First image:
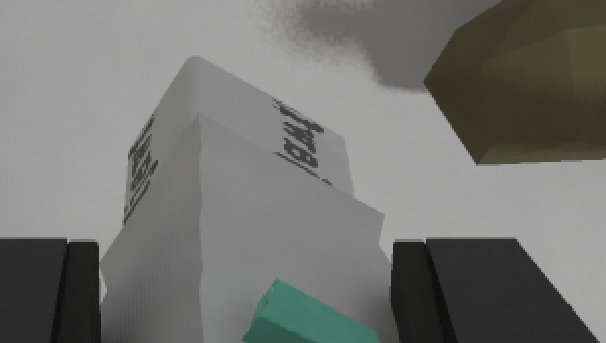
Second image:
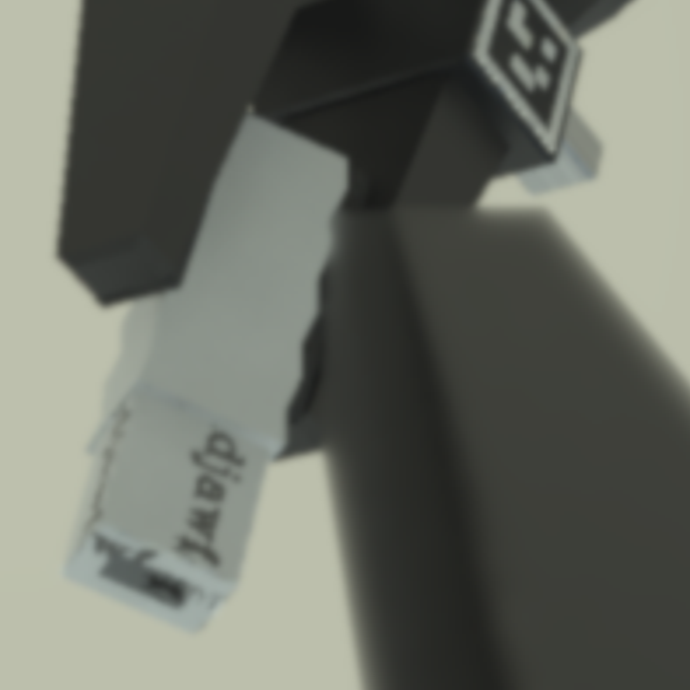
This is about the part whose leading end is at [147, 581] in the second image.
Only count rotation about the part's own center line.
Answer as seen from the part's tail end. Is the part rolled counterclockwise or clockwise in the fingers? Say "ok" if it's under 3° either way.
clockwise

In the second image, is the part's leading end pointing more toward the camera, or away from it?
toward

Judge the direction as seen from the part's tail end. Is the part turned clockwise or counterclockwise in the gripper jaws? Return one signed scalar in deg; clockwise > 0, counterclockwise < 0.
31

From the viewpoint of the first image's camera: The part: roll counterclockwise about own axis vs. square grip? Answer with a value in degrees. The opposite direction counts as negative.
-31
